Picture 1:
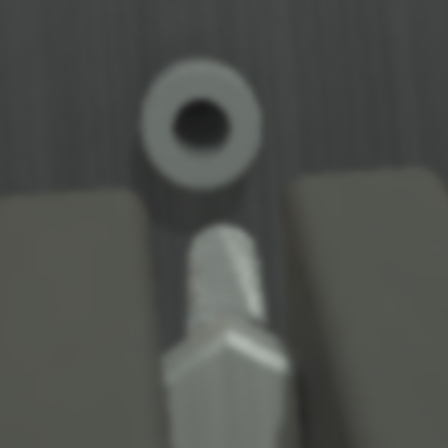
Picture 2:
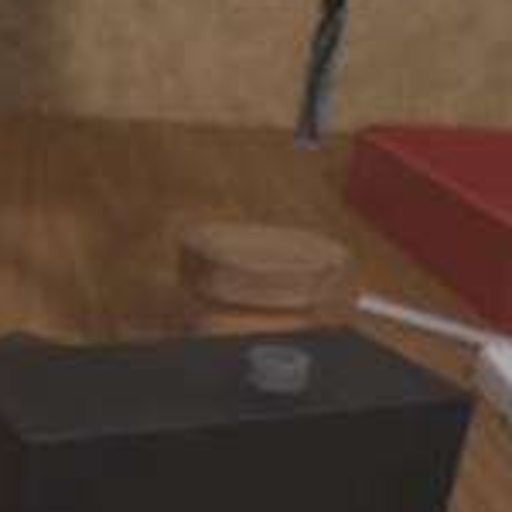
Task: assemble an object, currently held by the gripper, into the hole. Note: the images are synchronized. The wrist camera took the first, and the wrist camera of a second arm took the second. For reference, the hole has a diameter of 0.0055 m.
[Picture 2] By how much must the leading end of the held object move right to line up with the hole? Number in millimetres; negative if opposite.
2
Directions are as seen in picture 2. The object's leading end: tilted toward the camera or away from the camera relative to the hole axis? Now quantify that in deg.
1° toward
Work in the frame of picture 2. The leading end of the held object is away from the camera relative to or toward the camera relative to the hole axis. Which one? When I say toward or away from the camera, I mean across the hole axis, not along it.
away
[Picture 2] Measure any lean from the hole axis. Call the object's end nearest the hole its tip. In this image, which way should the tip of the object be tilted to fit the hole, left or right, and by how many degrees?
Right, 2 degrees
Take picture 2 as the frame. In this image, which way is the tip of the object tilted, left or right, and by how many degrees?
Left, 2 degrees
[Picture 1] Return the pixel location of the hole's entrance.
(201, 128)
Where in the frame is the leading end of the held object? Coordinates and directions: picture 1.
(222, 259)
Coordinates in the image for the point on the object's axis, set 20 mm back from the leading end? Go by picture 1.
(228, 336)
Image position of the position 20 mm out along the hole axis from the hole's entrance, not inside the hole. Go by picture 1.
(210, 171)
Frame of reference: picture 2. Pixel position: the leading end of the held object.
(306, 143)
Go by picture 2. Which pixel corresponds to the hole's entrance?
(279, 355)
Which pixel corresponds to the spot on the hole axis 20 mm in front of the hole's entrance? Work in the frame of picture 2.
(298, 244)
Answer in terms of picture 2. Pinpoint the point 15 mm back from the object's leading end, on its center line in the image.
(325, 47)
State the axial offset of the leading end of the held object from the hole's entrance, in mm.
36
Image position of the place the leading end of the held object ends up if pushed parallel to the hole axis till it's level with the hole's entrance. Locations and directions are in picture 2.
(270, 349)
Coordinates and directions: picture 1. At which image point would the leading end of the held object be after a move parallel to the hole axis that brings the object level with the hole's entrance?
(203, 161)
